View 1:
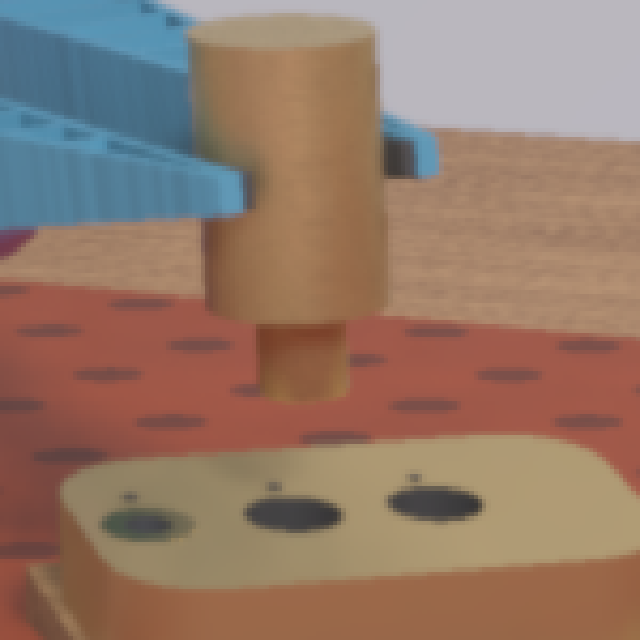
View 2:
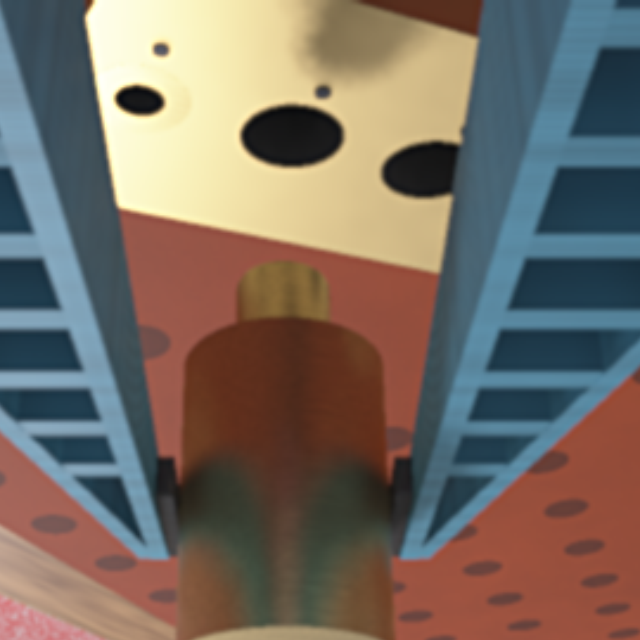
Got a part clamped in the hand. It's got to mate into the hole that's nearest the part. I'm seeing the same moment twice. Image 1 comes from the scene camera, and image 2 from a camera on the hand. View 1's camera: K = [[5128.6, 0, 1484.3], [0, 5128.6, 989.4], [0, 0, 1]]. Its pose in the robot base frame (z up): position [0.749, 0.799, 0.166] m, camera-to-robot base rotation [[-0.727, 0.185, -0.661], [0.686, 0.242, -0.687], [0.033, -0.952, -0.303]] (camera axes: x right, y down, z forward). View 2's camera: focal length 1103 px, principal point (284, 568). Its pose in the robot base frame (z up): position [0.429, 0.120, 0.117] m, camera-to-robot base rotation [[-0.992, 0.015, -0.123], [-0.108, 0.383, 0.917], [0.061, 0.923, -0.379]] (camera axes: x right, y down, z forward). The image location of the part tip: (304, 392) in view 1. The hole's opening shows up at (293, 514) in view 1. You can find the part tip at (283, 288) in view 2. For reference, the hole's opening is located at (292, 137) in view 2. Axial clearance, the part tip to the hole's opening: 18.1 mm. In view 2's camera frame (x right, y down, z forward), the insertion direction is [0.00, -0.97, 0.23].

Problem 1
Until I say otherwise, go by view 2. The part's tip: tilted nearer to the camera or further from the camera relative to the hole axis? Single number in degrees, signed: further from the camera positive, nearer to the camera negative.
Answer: 7.1
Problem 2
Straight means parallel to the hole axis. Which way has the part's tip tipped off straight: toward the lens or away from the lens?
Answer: Away from the lens, by 7.1°.
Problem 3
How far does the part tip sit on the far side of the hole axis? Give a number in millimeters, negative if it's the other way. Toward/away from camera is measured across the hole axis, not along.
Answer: 3
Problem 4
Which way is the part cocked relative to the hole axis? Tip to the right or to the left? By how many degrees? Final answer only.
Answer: 0.4 degrees left
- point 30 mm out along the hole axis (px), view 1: (296, 293)
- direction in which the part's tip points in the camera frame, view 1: [-0.02, 0.93, 0.36]
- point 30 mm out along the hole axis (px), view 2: (292, 369)
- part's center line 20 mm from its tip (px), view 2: (284, 437)
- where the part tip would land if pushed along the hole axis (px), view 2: (283, 154)
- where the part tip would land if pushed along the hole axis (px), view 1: (303, 524)
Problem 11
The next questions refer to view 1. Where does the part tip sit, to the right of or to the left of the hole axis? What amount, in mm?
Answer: 1 mm right
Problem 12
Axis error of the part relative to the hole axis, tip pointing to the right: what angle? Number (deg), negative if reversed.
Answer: 4.1
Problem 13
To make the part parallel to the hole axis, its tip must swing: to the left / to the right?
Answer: left
